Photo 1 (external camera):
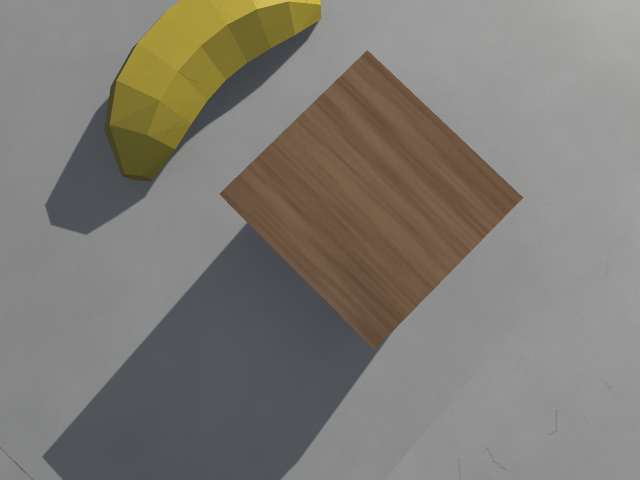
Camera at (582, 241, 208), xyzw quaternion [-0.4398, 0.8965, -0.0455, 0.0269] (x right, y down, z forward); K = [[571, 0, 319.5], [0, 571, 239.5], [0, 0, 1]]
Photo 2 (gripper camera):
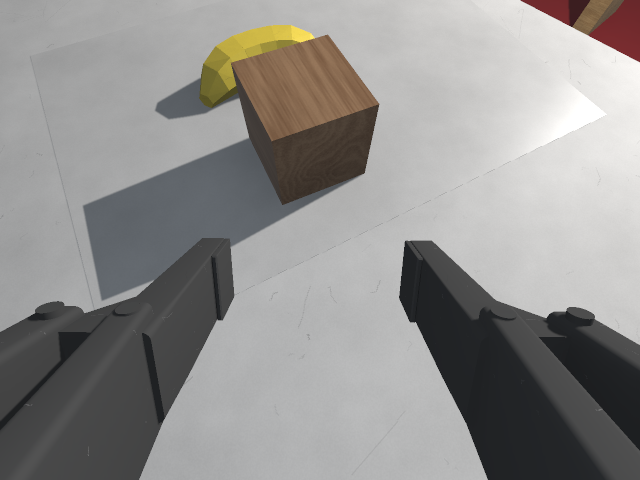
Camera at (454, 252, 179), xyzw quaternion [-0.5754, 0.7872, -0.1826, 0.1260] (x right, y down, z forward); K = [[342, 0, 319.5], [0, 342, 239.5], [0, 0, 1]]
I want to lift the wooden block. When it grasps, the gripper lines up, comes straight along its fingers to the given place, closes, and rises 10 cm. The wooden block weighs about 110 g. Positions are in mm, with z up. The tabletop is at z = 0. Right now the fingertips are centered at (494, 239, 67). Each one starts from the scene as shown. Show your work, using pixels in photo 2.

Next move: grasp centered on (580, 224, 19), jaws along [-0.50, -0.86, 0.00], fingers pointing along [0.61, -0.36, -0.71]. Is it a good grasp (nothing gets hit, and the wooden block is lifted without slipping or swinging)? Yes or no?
Open fingertips: (247, 150) and (345, 168)
Their height above the table: 19 mm
Way in: a finger hits the wooden block at (349, 149).
Answer: No

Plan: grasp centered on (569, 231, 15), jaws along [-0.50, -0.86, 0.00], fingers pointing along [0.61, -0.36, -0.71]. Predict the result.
Open fingertips: (241, 171) and (340, 190)
Their height above the table: 15 mm
Way in: clear.
The fingers overlap it by 23 mm from their tips.
They meet a corner or a slope.
That's too steep for friction to hold.
Answer: It slips out as the fingers close.
